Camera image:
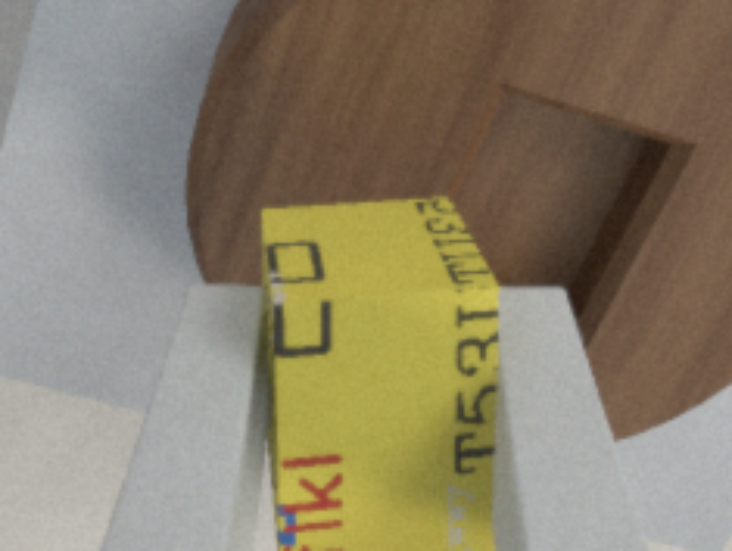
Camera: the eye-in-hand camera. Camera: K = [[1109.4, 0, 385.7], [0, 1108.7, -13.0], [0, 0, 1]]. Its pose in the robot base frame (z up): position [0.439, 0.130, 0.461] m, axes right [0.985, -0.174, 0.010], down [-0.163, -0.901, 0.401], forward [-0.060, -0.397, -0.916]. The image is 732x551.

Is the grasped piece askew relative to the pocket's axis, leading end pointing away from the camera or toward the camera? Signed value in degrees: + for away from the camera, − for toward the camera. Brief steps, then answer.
If it were straight, the grasped piece would be seen about 41° from end-on
It's seen about 29° from end-on
Its rear end leans 41 - 29 = 12° toward the camera, so its leading end points away from the camera
So: 12
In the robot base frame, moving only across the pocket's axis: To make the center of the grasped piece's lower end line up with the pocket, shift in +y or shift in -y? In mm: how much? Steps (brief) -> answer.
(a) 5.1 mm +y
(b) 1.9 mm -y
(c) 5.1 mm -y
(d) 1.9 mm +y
Move right ≈ 23.1 mm, along [1.00, -0.06, 0.00]
Move away from the camera ≈ 3.7 mm, along [-0.06, -1.00, 0.00]
y: 23.1 × -0.06 + 3.7 × -1.0 = -5.1 mm
So: c
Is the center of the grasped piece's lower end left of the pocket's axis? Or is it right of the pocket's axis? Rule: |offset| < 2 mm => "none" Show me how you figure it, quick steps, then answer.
Leading end at (357, 324), pocket at (543, 225)
Gap along the axis ≈ 19.5 mm
Pushed straight in, it lands at (359, 219)
Its miss has a component of 182.2 px left
Scale that way ≈ 7.89 px/mm
Offset = 182.2 / 7.89 = 23.1 mm
So: left
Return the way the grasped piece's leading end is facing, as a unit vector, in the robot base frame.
[-0.18, -0.19, -0.97]
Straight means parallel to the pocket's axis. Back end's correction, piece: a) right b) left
b
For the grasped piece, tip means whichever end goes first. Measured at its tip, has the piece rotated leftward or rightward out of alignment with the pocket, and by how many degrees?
Leftward, 10°
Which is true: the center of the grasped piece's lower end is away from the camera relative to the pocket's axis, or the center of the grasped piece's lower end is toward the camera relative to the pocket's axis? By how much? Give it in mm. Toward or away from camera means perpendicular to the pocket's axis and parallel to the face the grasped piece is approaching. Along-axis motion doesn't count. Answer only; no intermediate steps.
toward, 3.7 mm
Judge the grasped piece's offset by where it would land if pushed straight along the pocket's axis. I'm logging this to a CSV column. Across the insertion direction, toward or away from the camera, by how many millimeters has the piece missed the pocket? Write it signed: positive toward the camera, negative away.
3.7
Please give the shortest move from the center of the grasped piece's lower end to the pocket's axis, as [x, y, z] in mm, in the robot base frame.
[22.8, -5.1, 0.0]
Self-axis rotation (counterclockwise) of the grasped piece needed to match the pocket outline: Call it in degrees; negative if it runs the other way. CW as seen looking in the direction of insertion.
-19
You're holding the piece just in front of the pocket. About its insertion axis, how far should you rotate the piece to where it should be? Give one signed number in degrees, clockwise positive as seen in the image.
+19°
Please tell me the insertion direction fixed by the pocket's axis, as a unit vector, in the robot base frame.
[0.00, 0.00, -1.00]
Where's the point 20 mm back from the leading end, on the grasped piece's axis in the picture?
(385, 428)
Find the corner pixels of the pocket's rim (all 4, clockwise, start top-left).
(505, 100), (675, 152), (577, 337), (418, 293)
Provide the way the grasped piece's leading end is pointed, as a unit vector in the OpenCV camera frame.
[-0.16, -0.19, 0.97]
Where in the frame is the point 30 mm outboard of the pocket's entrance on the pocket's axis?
(584, 400)
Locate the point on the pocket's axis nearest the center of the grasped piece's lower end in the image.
(567, 330)
